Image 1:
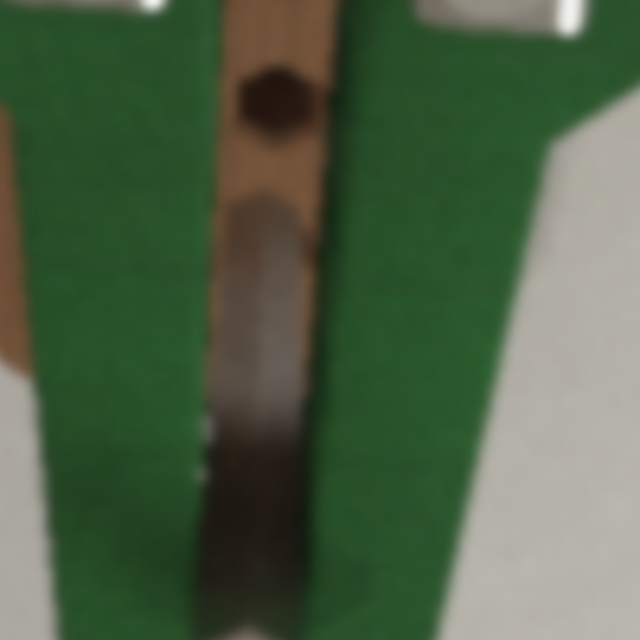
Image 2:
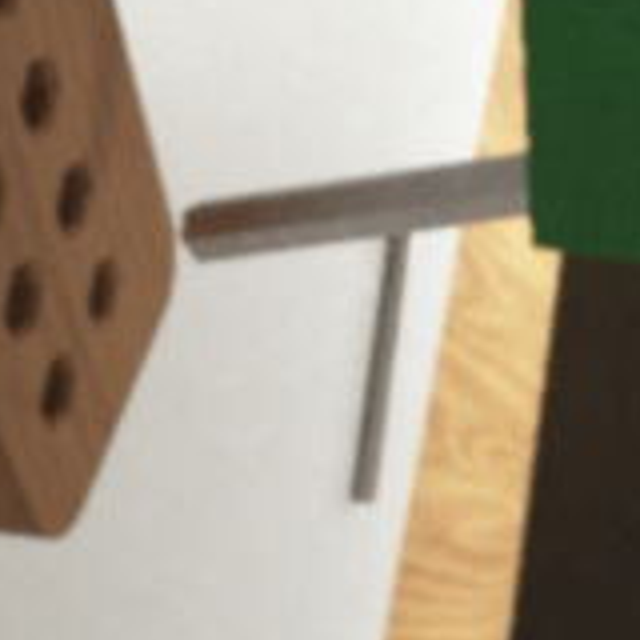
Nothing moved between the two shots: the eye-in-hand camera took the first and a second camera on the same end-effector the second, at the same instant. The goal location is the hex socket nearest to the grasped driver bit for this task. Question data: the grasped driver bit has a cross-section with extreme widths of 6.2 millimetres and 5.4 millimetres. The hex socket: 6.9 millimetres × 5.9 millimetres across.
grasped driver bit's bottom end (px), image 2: [195, 232]

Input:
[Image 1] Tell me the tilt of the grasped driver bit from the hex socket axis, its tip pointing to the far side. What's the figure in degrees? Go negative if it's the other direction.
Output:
21

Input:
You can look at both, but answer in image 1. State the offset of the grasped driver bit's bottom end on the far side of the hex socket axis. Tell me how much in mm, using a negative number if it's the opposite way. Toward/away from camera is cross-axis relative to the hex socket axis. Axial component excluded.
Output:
2

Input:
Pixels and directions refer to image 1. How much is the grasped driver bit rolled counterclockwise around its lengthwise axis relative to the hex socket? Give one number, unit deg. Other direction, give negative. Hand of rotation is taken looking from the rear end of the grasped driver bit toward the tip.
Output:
0
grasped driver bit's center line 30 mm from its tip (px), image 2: [479, 190]
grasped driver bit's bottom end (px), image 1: [262, 227]
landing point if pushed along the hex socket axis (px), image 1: [266, 127]
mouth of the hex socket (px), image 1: [275, 106]
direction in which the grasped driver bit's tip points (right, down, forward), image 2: [-0.95, 0.13, 0.29]
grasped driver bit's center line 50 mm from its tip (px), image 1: [250, 522]
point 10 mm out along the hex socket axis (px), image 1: [272, 191]
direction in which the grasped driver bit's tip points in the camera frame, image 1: [0.01, -0.44, 0.90]
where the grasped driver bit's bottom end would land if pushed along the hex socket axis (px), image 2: [76, 219]
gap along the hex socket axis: 12 mm
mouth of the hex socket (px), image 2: [74, 200]
